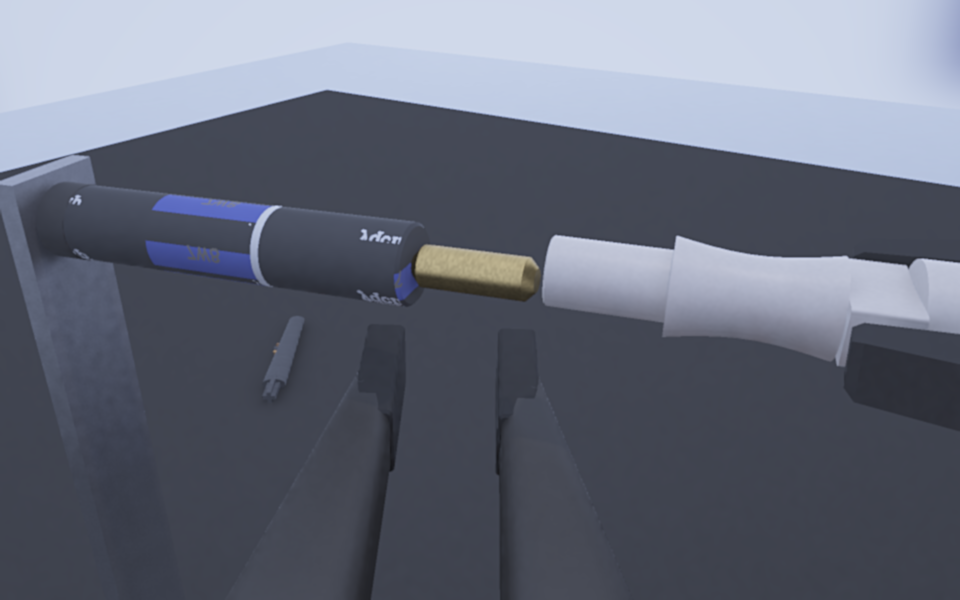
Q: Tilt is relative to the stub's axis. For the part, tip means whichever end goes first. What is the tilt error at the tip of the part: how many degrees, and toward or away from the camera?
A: 6° toward the camera
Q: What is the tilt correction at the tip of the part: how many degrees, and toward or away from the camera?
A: 6° away from the camera
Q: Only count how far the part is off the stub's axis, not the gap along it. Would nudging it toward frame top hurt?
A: Yes
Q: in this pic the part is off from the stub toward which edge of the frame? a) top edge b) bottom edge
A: a
